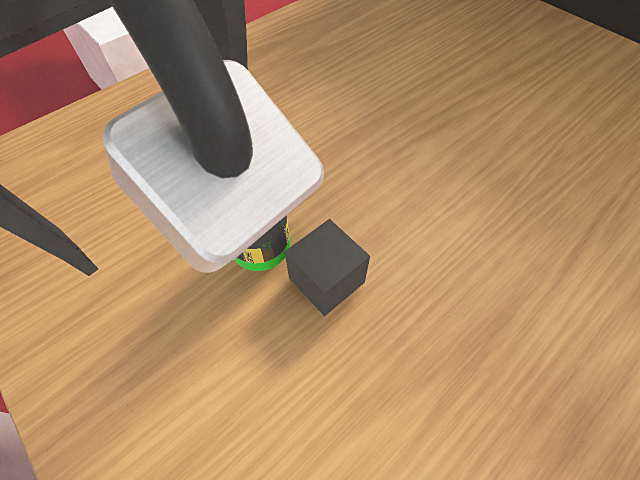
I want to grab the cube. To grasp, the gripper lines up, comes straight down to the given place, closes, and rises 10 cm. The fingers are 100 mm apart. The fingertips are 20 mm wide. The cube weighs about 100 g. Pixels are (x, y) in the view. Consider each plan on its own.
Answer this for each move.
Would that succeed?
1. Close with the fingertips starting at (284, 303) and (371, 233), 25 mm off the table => Yes.
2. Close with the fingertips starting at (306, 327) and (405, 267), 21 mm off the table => No.
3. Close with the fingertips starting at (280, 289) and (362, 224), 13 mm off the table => Yes.
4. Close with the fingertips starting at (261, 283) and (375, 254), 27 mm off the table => Yes.
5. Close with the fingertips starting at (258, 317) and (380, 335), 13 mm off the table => No.
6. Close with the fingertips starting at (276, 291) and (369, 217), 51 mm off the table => No.
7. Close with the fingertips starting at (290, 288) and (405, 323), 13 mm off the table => No.
